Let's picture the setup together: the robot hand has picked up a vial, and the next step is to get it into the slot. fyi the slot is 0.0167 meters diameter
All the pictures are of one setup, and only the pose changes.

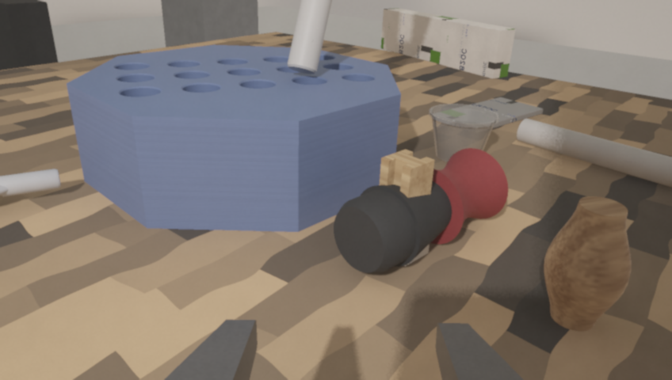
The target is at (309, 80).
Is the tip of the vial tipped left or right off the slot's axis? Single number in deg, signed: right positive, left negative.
-12
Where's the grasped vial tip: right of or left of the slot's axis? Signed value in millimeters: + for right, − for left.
-4.2
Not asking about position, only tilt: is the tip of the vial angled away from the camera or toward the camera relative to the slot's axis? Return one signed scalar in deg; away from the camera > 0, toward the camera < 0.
-22
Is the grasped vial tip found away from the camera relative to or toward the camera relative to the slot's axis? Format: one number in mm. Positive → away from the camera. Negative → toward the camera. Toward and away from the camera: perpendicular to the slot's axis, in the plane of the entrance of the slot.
4.2

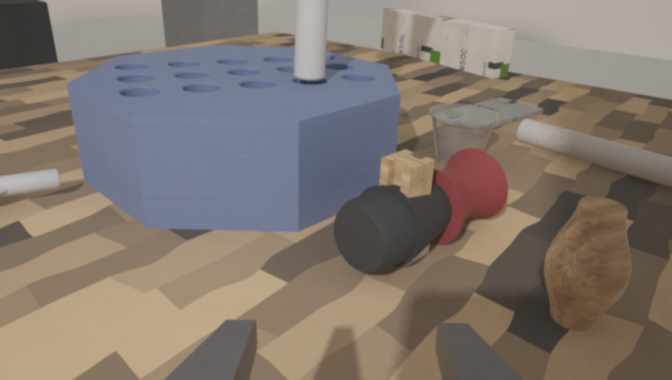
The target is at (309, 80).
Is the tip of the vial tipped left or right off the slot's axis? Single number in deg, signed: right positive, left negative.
-2
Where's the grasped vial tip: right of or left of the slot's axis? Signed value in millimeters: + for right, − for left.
-0.3
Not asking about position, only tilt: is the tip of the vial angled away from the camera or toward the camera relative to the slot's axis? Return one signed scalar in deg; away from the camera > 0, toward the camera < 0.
-3
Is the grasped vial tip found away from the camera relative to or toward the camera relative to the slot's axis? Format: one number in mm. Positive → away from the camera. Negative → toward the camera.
-3.2

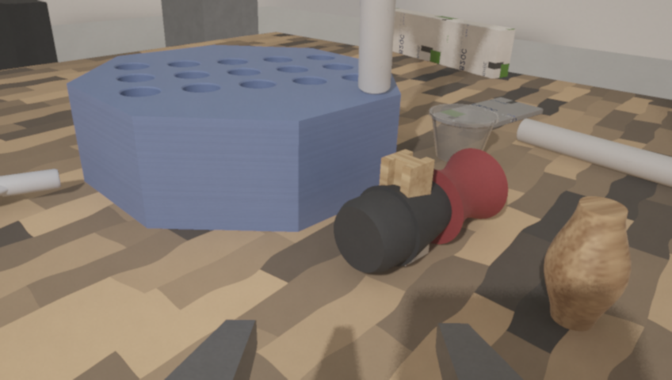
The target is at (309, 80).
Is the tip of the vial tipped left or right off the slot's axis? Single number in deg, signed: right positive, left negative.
2
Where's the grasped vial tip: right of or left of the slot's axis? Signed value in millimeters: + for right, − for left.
30.5
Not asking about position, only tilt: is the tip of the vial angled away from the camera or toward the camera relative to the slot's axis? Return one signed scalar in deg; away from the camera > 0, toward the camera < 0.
15
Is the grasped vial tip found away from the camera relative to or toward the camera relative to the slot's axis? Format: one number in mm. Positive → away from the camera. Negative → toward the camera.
-16.2

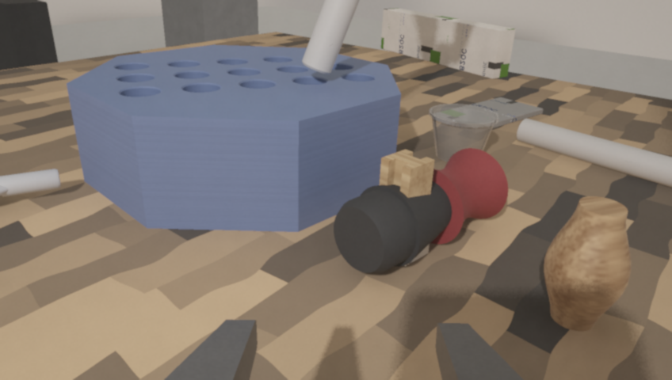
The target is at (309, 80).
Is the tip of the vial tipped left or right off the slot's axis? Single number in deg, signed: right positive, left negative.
-20
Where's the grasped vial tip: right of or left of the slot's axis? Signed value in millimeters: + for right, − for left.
2.7
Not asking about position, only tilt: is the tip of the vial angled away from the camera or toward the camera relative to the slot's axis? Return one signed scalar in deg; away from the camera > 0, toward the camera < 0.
-3
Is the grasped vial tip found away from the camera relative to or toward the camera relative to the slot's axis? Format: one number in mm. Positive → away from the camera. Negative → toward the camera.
-3.7
